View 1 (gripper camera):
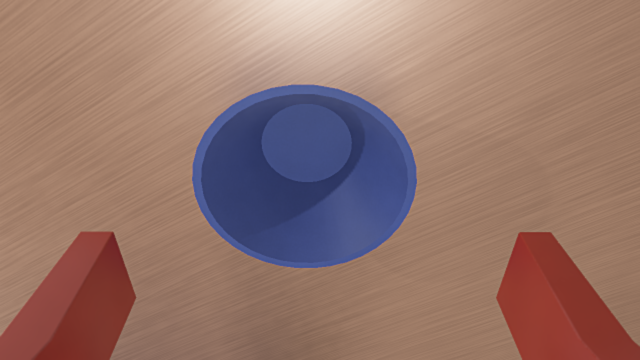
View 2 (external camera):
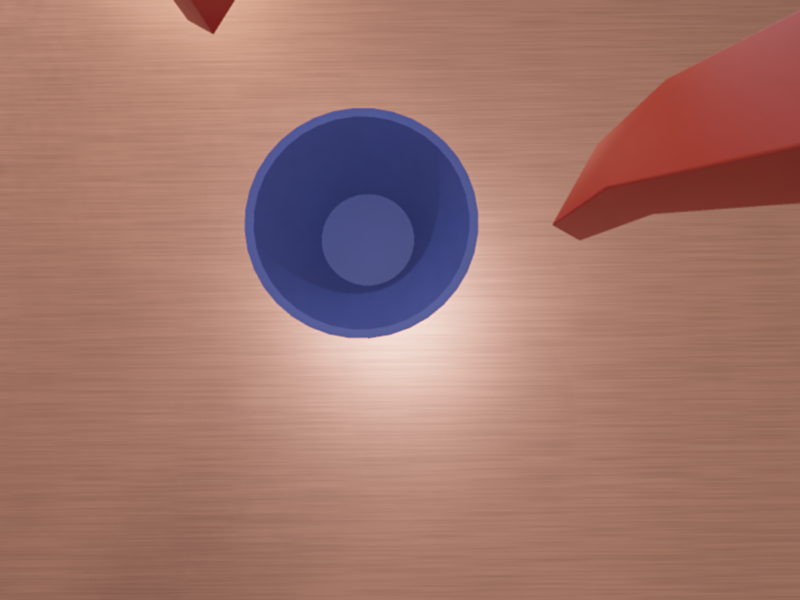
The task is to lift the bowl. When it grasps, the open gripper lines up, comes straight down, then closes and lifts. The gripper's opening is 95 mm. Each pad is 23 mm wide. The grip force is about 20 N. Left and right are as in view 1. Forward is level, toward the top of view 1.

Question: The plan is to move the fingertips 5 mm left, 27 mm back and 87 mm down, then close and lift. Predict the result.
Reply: It's held firmly, and lifts cleanly.
